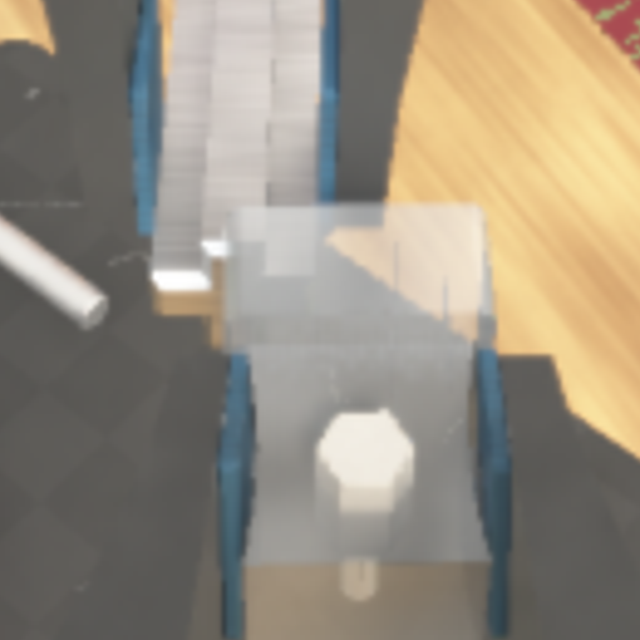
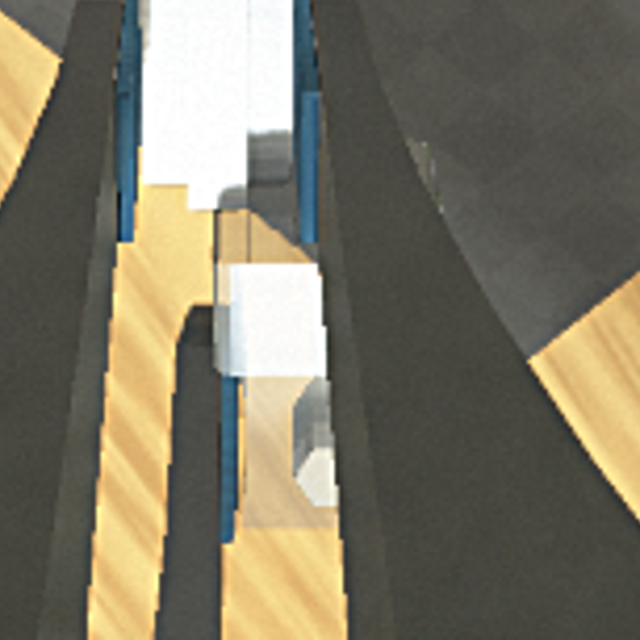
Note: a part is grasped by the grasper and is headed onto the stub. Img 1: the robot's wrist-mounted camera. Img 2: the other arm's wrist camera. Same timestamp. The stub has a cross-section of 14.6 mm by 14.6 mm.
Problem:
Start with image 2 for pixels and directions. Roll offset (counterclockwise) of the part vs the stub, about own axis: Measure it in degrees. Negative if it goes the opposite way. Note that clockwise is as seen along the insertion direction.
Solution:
1

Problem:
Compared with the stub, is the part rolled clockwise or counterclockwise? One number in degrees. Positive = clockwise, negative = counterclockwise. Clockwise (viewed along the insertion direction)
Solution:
-1

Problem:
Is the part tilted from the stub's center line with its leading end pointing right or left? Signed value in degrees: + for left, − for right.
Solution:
1

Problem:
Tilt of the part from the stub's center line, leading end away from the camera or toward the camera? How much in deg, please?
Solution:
0 degrees

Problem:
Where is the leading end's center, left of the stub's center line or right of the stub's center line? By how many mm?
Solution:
right, 10.8 mm

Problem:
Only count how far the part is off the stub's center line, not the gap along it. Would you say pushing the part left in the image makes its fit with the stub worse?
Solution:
No

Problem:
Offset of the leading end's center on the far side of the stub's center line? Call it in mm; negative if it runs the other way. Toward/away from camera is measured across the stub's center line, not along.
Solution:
-2.8

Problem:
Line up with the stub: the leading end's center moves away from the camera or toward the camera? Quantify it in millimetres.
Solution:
away, 2.8 mm
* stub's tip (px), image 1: [232, 302]
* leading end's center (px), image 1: [354, 286]
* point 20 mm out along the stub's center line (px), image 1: [222, 495]
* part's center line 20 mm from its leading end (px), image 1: [361, 480]
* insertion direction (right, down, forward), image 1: [0.01, -0.68, 0.73]
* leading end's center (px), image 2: [326, 196]
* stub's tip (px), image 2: [217, 175]
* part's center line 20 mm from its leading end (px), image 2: [328, 373]
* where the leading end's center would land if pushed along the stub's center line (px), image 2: [326, 192]
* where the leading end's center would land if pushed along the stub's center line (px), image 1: [354, 282]

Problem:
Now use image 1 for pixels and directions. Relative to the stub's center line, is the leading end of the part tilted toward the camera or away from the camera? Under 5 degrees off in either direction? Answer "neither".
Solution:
neither

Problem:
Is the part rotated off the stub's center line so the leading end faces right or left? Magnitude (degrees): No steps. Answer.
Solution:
left, 1 degree
